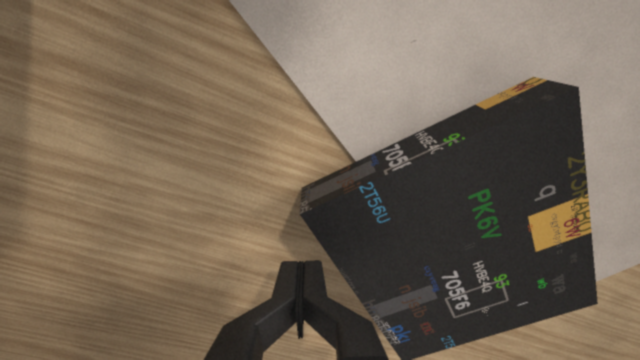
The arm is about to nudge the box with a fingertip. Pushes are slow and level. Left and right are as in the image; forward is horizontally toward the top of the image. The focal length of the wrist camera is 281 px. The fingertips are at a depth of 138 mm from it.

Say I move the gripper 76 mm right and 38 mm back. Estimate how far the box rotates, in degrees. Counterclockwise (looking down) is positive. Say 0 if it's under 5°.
24

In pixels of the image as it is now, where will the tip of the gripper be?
[441, 321]

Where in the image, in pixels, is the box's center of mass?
[455, 247]

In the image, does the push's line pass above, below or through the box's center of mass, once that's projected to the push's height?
Below it
